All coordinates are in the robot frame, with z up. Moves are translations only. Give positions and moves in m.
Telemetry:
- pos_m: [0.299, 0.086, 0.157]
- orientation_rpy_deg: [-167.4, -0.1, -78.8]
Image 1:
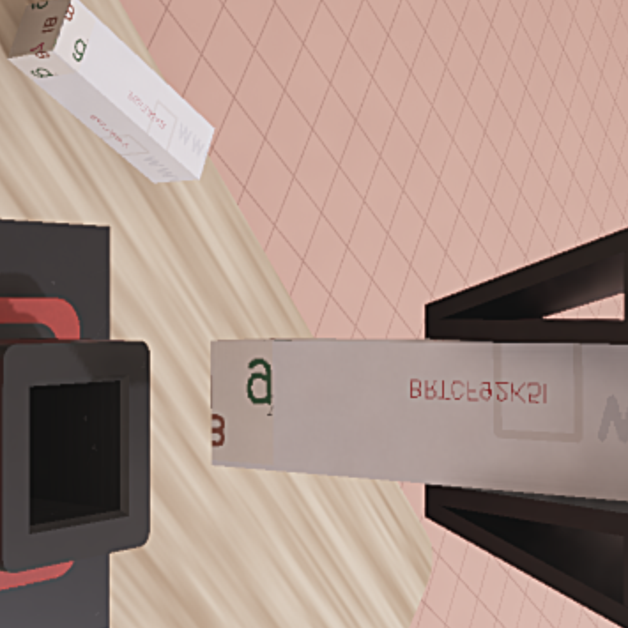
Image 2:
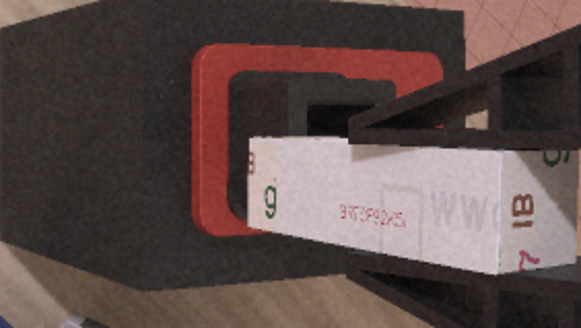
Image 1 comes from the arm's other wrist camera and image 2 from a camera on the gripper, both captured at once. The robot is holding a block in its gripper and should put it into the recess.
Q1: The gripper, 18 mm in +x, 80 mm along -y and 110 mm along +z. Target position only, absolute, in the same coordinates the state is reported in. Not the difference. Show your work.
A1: Now at [0.299, 0.086, 0.157]
Move by [0.018, -0.080, 0.110]
x: 0.299 + 0.018 = 0.317
y: 0.086 - 0.080 = 0.006
z: 0.157 + 0.110 = 0.267
Answer: [0.317, 0.006, 0.267]
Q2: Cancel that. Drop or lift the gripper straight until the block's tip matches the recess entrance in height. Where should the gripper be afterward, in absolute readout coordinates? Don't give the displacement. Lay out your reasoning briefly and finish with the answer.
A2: Now at [0.299, 0.086, 0.157]
Move by [0.000, 0.000, -0.010]
x: 0.299 + 0.000 = 0.299
y: 0.086 + 0.000 = 0.086
z: 0.157 - 0.010 = 0.147
Answer: [0.299, 0.086, 0.147]
